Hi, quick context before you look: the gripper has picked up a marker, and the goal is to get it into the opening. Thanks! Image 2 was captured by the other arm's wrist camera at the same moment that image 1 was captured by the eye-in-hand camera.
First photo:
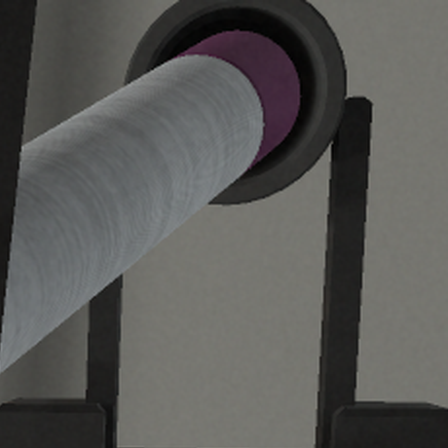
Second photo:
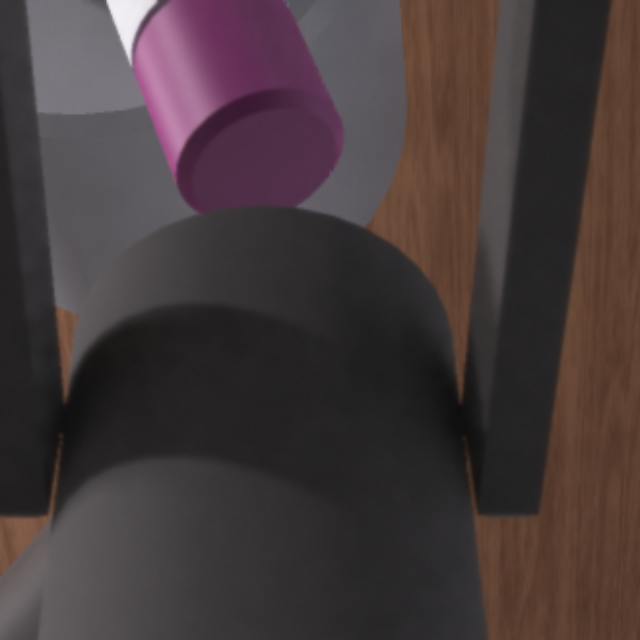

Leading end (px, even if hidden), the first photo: (237, 95)
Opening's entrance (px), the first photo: (232, 95)
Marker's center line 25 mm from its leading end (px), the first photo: (157, 151)
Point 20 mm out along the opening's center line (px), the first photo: (236, 96)
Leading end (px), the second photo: (264, 167)
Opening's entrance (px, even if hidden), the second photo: (263, 359)
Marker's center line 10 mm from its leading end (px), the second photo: (226, 77)
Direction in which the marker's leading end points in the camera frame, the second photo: [0.30, 0.83, -0.48]
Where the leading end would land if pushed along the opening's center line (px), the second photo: (264, 360)
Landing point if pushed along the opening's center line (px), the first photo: (233, 93)
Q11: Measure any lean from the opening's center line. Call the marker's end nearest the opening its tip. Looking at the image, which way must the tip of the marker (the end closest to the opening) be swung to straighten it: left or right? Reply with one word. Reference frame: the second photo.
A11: left
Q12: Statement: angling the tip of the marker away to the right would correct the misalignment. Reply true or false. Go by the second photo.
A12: false
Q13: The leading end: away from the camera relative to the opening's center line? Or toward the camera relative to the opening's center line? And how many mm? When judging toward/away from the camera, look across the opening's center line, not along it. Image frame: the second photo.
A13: 0 mm
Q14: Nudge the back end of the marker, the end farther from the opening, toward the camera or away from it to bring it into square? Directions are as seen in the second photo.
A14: Away from it
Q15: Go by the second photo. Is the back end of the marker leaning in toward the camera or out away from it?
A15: toward
